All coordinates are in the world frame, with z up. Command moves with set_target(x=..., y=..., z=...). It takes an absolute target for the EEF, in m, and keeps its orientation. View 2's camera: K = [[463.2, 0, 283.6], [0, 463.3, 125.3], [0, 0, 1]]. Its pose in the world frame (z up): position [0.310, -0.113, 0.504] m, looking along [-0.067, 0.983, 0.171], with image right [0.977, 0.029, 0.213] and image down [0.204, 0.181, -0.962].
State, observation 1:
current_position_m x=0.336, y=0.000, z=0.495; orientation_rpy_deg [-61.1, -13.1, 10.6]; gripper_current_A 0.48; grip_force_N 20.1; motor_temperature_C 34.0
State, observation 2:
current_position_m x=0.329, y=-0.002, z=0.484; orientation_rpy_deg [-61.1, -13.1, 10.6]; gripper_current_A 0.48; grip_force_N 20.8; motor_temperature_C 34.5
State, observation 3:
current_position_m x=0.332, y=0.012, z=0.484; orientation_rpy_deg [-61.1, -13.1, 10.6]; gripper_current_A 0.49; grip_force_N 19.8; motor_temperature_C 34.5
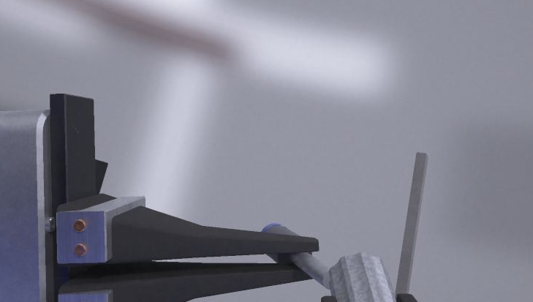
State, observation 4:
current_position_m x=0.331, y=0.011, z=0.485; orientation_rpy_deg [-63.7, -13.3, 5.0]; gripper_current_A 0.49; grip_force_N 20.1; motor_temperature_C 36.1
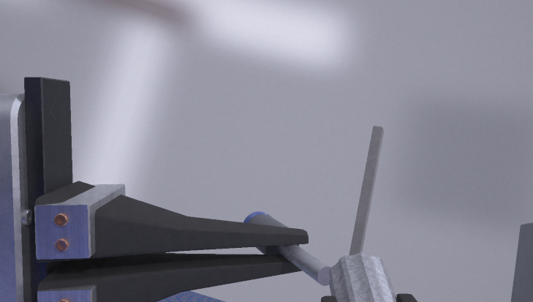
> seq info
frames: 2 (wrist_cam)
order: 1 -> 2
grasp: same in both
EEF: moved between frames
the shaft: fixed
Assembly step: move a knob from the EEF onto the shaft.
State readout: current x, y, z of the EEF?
x=0.331, y=0.011, z=0.485
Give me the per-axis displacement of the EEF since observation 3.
x=-0.001, y=-0.001, z=0.001
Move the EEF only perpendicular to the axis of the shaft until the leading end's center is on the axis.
set_target(x=0.332, y=0.012, z=0.479)
